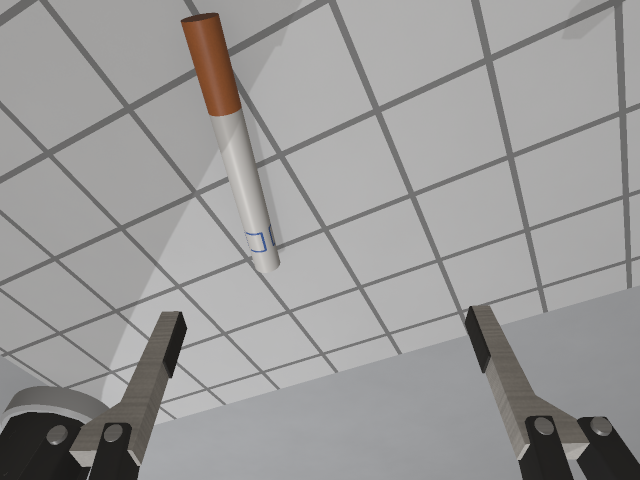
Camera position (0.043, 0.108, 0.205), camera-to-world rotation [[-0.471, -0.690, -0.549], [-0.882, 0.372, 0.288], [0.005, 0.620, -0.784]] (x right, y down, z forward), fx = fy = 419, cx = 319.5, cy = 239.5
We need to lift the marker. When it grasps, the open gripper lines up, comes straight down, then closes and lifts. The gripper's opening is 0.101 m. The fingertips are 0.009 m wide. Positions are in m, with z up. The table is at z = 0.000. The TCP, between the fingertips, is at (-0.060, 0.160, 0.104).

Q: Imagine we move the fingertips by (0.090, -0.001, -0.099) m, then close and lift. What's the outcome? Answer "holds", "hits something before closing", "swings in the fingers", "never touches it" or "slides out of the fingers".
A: holds

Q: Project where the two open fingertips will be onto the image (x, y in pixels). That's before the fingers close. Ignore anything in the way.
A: (106, 15) and (343, 9)
